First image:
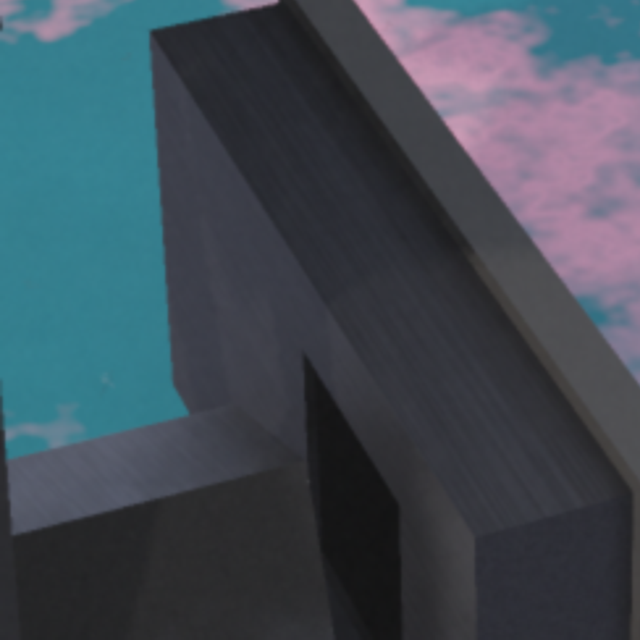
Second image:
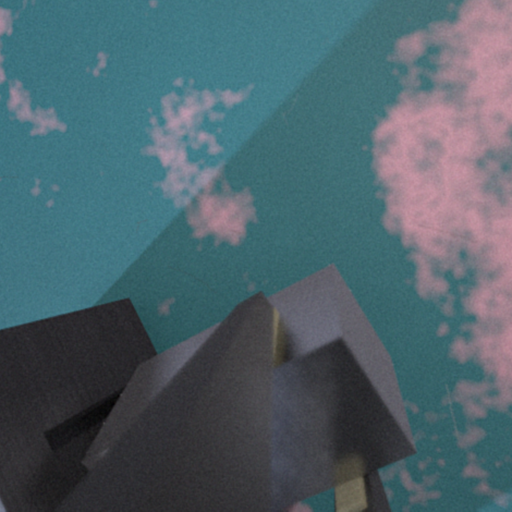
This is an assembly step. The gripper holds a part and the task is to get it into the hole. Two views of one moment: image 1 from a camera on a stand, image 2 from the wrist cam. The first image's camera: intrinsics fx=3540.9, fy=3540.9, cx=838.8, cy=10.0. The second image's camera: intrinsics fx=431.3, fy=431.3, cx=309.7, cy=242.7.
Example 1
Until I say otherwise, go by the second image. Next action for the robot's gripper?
Twist the part 22 degrees clockwise, as seen from its rear end. Then push it straight in.
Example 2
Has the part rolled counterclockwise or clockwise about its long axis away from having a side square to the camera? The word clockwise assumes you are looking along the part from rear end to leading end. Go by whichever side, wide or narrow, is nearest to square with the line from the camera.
counterclockwise
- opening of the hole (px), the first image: (353, 530)
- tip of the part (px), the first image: (288, 549)
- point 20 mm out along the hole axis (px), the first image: (184, 577)
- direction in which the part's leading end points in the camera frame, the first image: [0.90, -0.19, 0.40]
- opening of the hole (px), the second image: (127, 463)
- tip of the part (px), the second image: (155, 450)
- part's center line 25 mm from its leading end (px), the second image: (250, 405)
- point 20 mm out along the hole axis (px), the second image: (200, 427)
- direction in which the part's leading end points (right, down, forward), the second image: [-0.87, 0.47, 0.19]
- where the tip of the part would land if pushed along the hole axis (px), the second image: (128, 463)
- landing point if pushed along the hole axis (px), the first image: (353, 530)
